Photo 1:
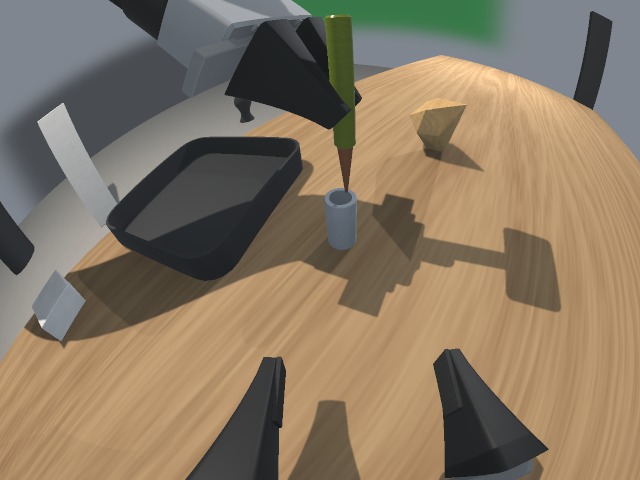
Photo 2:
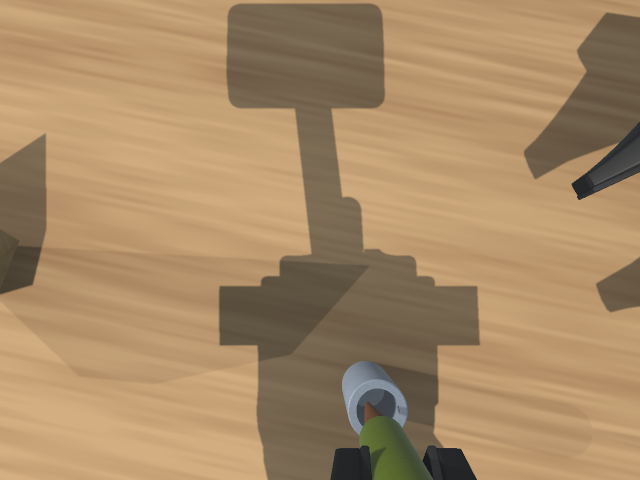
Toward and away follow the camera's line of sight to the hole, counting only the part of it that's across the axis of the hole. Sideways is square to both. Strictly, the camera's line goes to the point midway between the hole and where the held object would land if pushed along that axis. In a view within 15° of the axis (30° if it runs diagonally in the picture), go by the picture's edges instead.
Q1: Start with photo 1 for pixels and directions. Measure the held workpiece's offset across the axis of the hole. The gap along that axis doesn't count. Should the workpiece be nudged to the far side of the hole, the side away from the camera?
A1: No
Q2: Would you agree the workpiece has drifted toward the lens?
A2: No
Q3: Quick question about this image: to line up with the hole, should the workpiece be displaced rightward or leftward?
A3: It should be displaced leftward.
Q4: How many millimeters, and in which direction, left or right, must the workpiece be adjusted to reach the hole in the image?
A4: 3 mm, left
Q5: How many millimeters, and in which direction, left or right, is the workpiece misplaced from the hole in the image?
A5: 3 mm, right
